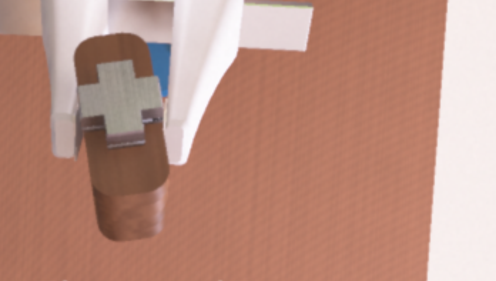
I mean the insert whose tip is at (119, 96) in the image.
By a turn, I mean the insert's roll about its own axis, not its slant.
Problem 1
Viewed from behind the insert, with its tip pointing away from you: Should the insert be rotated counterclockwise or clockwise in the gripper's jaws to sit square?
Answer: Counterclockwise
